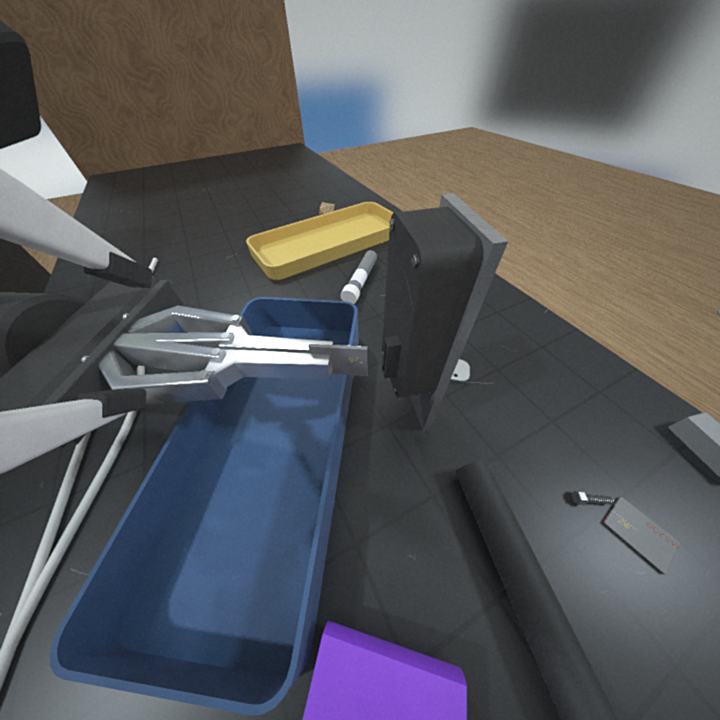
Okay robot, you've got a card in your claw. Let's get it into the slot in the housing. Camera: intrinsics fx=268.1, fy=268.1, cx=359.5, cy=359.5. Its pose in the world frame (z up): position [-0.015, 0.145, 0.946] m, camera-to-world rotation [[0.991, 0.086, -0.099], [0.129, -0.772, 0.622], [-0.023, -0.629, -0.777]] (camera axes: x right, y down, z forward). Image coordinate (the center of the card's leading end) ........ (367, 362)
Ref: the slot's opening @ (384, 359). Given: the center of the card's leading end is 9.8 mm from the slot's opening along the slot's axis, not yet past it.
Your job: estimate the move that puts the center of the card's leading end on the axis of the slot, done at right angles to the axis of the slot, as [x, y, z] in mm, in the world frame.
[-0.1, 0.2, -0.4]
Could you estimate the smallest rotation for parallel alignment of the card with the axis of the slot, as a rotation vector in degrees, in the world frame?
[0, 1, 18]
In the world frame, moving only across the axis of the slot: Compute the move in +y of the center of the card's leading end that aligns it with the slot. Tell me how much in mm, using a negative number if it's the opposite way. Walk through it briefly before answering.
Move down in the image ≈ 0.1 mm, along [0.26, -0.75, -0.61]
Move away from the camera ≈ 0.4 mm, along [-0.20, 0.58, -0.79]
y: 0.1 × -0.75 + 0.4 × 0.58 = 0.2 mm
Final answer: 0.2
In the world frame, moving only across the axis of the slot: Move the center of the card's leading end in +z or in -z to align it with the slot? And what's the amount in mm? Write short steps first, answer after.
Move down in the image ≈ 0.1 mm, along [0.26, -0.75, -0.61]
Move away from the camera ≈ 0.4 mm, along [-0.20, 0.58, -0.79]
z: 0.1 × -0.61 + 0.4 × -0.79 = -0.4 mm
Final answer: -z, 0.4 mm
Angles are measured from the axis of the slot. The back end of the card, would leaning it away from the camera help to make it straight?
No
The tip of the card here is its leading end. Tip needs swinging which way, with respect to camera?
Away from the camera.
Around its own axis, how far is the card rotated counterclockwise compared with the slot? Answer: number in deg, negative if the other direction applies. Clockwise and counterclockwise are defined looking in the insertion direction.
0
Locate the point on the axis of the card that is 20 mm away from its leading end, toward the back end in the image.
(332, 360)
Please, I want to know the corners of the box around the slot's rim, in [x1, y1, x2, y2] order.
[382, 342, 386, 374]
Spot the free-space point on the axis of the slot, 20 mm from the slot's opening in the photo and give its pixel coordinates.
(349, 365)
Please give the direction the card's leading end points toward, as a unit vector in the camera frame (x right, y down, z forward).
[0.99, 0.05, -0.09]
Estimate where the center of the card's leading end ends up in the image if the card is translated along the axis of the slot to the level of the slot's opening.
(384, 359)
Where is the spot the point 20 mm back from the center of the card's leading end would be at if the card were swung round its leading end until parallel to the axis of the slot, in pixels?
(332, 368)
